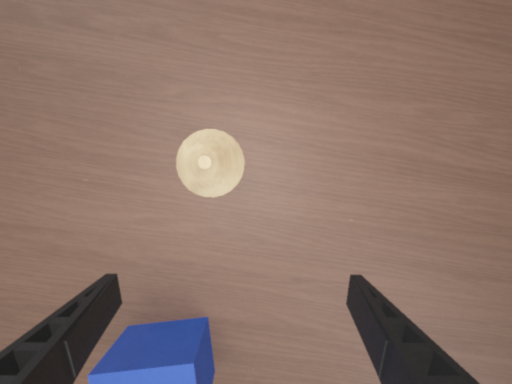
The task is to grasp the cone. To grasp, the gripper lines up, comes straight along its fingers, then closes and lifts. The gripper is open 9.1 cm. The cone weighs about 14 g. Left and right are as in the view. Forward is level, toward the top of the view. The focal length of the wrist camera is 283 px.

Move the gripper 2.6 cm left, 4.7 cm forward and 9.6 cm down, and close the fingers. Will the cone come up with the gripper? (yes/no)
no

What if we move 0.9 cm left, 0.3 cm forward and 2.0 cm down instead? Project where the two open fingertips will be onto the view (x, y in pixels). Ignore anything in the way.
(120, 264) and (314, 265)

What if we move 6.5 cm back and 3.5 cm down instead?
(154, 380) and (323, 380)

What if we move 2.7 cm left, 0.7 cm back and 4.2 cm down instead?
(106, 268) and (272, 269)

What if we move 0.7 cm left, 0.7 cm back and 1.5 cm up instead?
(79, 325) and (340, 326)

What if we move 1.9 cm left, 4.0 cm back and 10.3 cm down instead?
(159, 284) and (277, 284)
